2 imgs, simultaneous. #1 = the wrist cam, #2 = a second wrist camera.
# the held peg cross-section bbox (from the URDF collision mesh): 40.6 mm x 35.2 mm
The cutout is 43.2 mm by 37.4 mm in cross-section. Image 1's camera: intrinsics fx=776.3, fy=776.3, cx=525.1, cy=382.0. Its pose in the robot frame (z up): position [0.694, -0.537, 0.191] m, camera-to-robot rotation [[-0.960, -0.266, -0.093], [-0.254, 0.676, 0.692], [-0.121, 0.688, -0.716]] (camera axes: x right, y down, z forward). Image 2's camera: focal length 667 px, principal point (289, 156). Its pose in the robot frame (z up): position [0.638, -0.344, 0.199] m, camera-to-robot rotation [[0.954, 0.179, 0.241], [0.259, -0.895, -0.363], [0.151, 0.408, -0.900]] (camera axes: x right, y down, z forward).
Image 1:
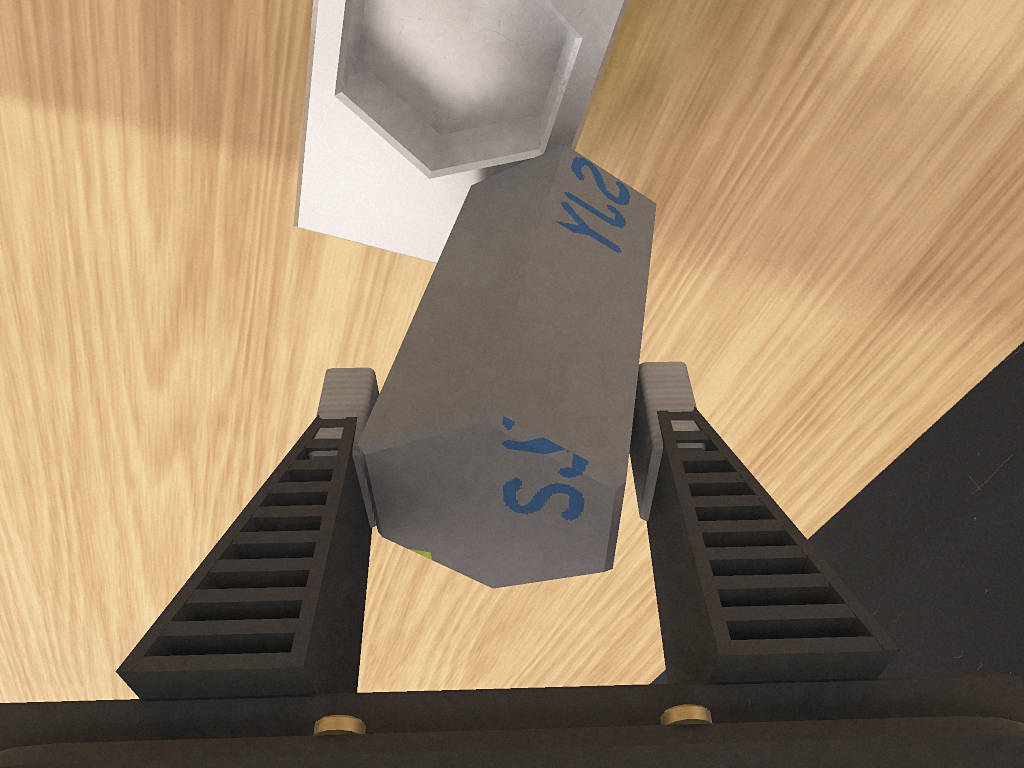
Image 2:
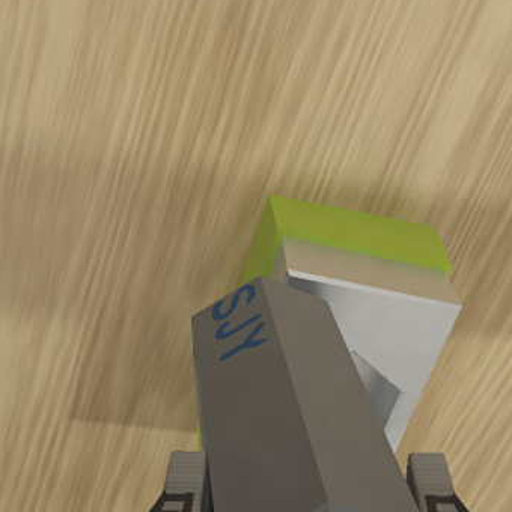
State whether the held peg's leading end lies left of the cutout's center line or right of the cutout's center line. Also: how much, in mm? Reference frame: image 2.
left, 16.3 mm
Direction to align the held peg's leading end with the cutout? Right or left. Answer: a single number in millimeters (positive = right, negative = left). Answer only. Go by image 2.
16.3
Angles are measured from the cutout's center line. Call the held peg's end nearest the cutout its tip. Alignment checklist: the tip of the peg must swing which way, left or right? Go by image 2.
right
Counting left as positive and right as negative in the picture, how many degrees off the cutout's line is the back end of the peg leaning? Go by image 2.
-7°
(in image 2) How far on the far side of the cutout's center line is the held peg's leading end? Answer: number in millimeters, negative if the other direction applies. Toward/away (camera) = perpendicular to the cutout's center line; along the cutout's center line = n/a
-33.2
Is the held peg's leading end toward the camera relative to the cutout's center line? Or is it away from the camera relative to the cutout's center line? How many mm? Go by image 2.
toward, 33.2 mm
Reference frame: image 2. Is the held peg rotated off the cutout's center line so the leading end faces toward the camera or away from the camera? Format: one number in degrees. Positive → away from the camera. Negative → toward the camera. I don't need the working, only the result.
-1
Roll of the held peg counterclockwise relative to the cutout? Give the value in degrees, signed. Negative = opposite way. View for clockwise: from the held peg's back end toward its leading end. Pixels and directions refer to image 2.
16
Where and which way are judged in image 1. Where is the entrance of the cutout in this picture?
(454, 68)
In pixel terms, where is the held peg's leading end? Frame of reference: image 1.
(561, 236)
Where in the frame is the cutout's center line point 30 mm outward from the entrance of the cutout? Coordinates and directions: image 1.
(431, 154)
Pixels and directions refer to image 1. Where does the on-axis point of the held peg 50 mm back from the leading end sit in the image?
(514, 419)
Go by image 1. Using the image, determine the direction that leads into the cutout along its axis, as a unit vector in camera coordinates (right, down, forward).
[0.05, -0.71, 0.71]
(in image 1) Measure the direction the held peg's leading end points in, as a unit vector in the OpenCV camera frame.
[0.18, -0.69, 0.70]
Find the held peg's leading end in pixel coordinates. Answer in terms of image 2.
(259, 337)
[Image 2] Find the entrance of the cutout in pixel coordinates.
(328, 412)
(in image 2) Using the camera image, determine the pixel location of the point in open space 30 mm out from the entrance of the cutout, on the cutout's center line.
(344, 502)
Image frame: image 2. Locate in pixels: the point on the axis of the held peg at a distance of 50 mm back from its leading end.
(302, 500)
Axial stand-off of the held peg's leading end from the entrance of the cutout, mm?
4.5 mm
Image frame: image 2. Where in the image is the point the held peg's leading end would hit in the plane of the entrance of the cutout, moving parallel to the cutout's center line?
(259, 326)
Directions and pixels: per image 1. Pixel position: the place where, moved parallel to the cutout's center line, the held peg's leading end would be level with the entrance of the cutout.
(561, 223)
